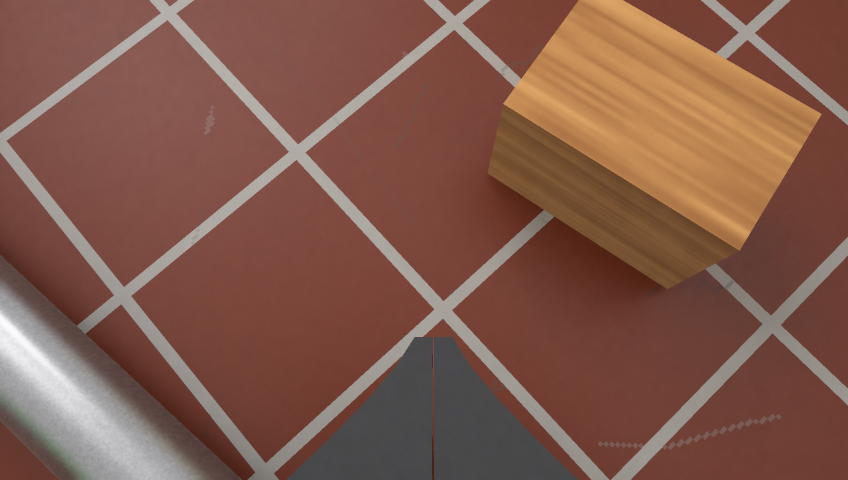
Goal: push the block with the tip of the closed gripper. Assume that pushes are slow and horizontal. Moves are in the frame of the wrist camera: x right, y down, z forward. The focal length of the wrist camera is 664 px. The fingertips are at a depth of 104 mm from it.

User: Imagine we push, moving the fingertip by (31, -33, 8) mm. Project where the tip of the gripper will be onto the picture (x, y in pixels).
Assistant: (615, 167)

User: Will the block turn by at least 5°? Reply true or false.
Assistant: false

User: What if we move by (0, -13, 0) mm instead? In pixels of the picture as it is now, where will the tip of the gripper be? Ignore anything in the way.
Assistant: (433, 291)
